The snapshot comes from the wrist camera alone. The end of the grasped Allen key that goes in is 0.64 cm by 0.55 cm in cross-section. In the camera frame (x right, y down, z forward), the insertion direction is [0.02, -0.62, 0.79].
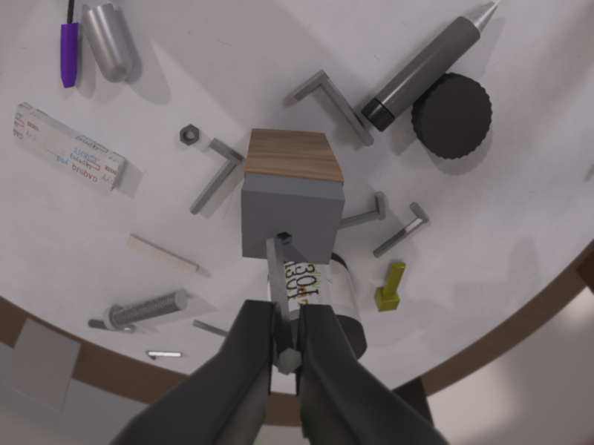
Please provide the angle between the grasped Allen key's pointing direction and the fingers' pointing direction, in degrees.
47 degrees

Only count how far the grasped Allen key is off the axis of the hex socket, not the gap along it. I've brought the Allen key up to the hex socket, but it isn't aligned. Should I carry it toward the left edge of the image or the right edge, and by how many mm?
The right edge, 4.0 mm

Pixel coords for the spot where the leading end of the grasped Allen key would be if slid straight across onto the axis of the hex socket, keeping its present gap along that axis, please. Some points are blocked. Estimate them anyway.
(283, 242)

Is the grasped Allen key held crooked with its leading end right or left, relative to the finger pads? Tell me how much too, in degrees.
Left, 9 degrees

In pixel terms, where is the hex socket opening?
(284, 238)

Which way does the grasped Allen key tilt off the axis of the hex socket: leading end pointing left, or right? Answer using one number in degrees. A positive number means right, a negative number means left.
-10

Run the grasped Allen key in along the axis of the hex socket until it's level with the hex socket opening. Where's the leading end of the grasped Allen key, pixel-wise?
(273, 237)

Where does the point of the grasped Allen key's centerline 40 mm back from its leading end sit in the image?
(284, 346)

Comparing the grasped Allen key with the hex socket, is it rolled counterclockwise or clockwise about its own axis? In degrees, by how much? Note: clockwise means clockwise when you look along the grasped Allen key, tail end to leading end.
Counterclockwise, 2 degrees

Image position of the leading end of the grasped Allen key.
(273, 241)

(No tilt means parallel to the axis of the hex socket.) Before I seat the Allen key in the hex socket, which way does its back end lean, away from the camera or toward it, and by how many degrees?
Away from the camera, by 17 degrees.

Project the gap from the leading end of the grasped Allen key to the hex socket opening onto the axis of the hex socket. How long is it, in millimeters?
2.0 mm

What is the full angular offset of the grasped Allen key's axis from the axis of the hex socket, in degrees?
19 degrees
